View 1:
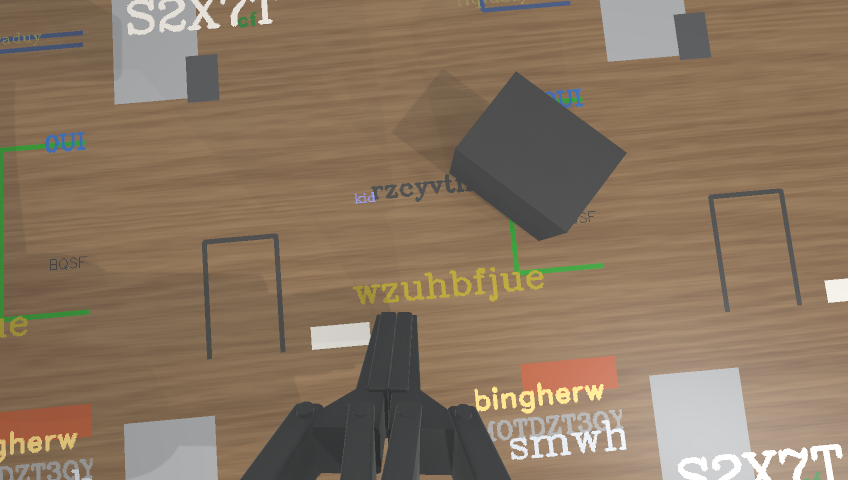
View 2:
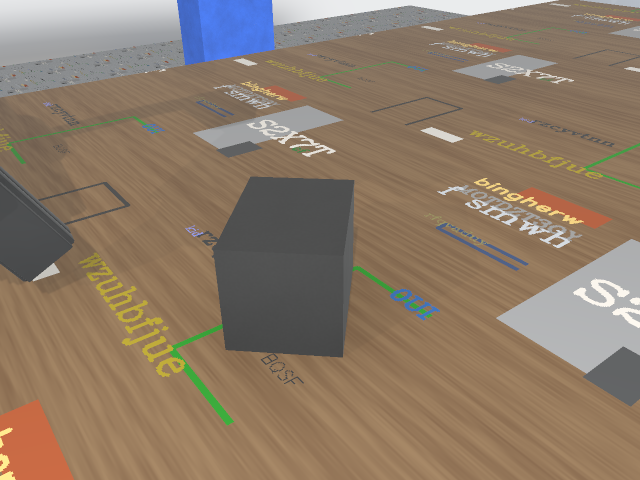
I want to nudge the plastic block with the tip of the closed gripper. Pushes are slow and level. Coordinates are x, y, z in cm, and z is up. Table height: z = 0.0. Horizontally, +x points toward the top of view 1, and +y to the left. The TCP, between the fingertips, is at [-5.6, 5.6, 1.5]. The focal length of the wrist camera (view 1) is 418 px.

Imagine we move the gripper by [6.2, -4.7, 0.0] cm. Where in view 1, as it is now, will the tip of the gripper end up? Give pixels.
[517, 175]

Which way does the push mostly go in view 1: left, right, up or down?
up

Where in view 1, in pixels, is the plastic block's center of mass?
[528, 164]

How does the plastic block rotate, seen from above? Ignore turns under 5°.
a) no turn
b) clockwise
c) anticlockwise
a
